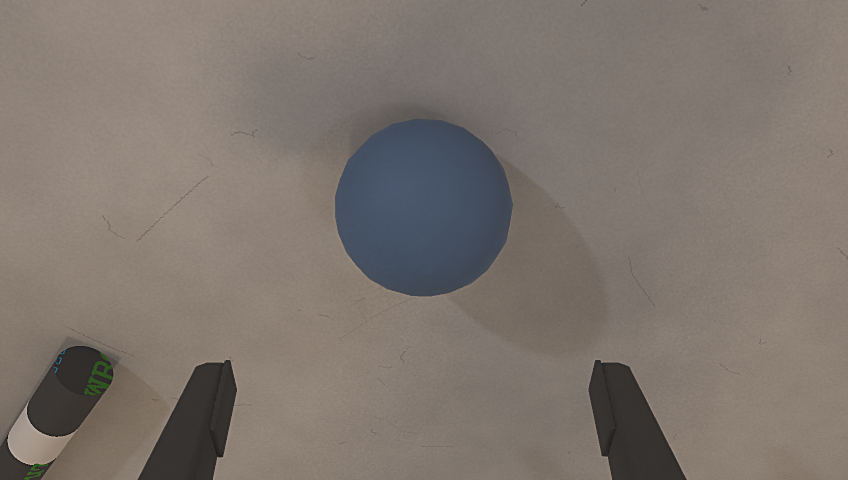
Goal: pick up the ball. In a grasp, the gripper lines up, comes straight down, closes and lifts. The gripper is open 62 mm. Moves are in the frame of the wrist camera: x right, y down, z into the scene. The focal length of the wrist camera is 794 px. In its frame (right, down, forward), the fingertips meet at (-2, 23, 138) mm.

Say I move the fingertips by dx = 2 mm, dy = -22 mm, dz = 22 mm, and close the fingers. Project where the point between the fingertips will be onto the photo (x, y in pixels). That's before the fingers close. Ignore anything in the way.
(423, 245)

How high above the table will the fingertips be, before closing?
32 mm

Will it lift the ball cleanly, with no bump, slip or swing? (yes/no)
no
